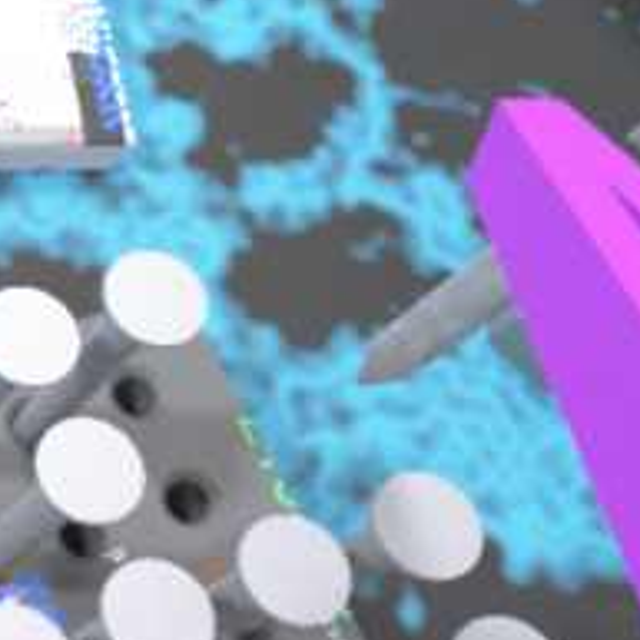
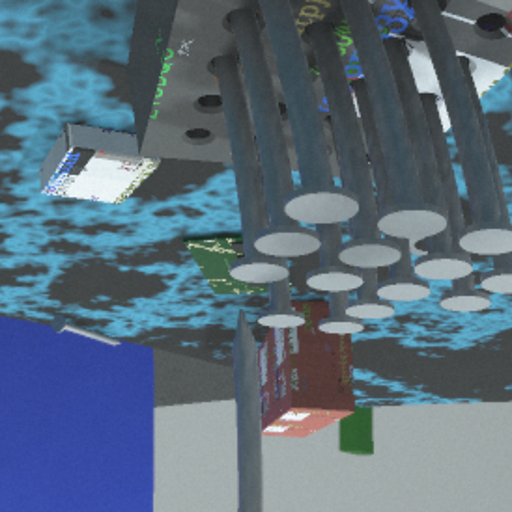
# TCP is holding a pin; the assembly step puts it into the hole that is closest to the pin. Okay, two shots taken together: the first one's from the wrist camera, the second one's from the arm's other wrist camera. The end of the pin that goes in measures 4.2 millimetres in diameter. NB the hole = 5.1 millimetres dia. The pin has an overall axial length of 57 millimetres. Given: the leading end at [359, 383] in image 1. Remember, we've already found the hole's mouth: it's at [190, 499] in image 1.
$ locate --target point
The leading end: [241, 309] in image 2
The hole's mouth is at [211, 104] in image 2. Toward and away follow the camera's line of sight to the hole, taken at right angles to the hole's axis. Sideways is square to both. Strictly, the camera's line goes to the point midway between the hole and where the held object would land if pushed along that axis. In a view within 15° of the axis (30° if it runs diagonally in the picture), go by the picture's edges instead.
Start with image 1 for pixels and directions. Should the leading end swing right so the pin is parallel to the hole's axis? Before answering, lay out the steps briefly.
Leading end at [359, 383]
20 mm back along its center line: [477, 293]
If it were straight, that would be at [486, 294]
The difference has a component of 9.1 px left
At about 13.04 px/mm, that's 9.1 / 13.04 = 0.7 mm
Its rear end leans asin(0.7 / 20) = 2° that way, so its leading end points right
Answer: No
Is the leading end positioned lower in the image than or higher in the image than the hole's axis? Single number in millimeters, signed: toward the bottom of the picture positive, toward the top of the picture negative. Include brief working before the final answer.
Leading end at [359, 383], hole at [190, 499]
Gap along the axis ≈ 39.4 mm
Pushed straight in, it lands at [187, 503]
Its miss has a component of 3.9 px toward the bottom of the picture
Scale that way ≈ 9.12 px/mm
Offset = 3.9 / 9.12 = 0.4 mm
Answer: 0.4
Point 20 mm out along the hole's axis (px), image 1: [268, 445]
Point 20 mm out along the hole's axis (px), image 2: [227, 202]
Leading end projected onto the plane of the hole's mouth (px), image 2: [215, 104]
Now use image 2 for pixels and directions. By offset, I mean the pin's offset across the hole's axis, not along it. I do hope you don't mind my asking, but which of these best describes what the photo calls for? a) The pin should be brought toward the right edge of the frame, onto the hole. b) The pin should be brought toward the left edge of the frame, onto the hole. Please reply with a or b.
b
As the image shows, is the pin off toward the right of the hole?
Yes
